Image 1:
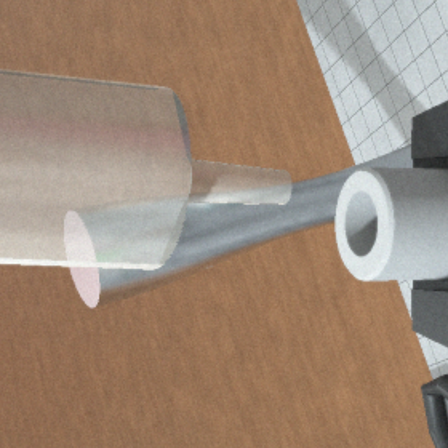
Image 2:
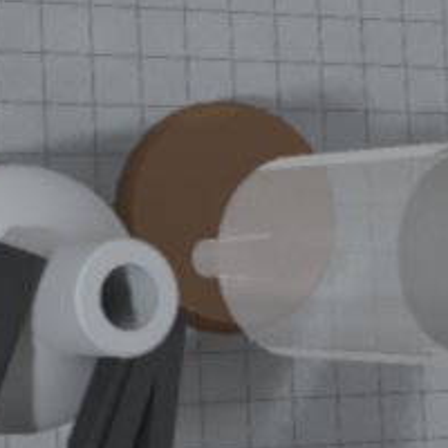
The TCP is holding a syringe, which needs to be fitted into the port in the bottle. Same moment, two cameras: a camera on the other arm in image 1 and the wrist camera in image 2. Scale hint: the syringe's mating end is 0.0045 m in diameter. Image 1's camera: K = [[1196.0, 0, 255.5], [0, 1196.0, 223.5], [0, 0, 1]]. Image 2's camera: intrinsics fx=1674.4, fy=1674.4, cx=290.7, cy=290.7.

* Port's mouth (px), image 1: (360, 224)
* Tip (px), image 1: (284, 187)
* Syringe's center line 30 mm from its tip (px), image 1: (7, 167)
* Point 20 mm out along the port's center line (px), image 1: (184, 224)
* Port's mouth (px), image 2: (129, 297)
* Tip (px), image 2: (207, 258)
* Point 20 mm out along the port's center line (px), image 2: (238, 295)
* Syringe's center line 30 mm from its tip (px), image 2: (409, 255)
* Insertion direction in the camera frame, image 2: [-0.58, 0.01, 0.82]
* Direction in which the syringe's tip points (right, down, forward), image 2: [-0.62, -0.01, 0.79]
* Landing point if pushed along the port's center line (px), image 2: (173, 260)
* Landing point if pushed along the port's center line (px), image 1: (336, 188)
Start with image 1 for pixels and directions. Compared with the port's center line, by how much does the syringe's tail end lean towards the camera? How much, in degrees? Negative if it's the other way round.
0
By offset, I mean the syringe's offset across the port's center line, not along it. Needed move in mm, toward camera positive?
5.3 mm
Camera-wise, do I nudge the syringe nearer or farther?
nearer
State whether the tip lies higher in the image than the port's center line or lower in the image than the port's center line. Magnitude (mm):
Higher, 3.8 mm
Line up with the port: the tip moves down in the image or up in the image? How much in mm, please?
Down, 3.8 mm
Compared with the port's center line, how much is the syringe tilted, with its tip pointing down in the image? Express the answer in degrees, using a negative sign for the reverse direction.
3
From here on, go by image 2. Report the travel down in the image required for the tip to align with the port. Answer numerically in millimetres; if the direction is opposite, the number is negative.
3.7
